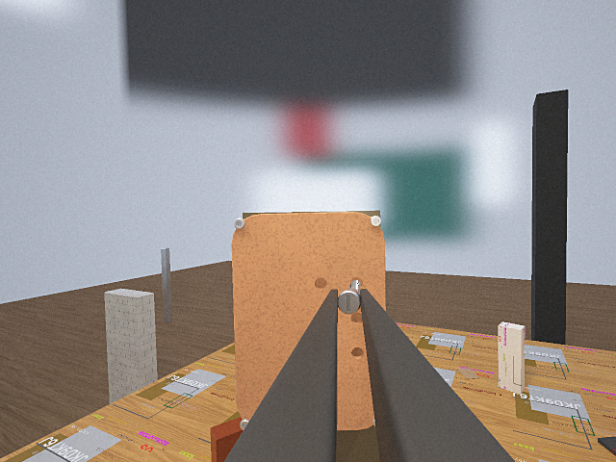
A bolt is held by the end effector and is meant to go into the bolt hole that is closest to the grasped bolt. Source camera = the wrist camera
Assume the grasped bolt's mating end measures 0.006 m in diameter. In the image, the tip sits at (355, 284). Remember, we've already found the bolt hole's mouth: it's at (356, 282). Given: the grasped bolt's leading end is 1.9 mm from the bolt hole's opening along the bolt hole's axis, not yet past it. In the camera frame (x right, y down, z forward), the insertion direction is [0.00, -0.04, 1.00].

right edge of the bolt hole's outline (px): (362, 282)
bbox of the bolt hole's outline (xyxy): [350, 277, 362, 288]
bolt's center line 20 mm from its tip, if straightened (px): (357, 292)
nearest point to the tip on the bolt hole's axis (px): (356, 283)
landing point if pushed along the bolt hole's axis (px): (355, 283)
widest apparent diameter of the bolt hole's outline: 12 px
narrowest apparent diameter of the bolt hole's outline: 12 px
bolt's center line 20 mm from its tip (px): (352, 292)
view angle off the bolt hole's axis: 12 degrees
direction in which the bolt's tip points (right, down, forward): [0.14, -0.04, 0.99]

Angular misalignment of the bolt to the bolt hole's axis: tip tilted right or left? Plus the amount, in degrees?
8 degrees right

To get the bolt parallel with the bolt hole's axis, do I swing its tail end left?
no

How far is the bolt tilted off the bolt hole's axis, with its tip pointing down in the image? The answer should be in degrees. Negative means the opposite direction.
0
